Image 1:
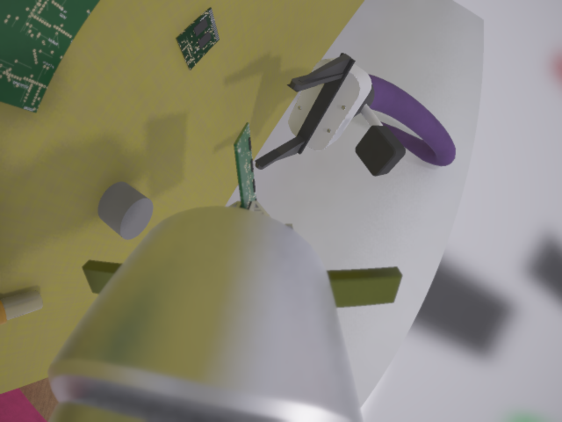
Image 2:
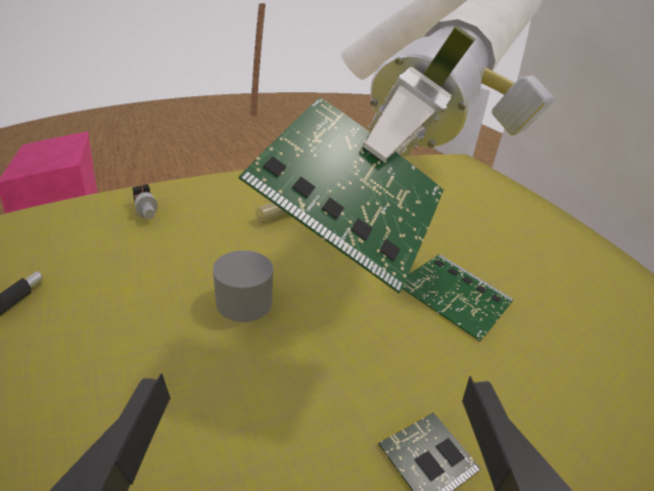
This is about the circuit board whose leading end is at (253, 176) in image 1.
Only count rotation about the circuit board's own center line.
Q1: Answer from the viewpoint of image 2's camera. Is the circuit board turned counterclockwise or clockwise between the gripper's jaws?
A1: clockwise
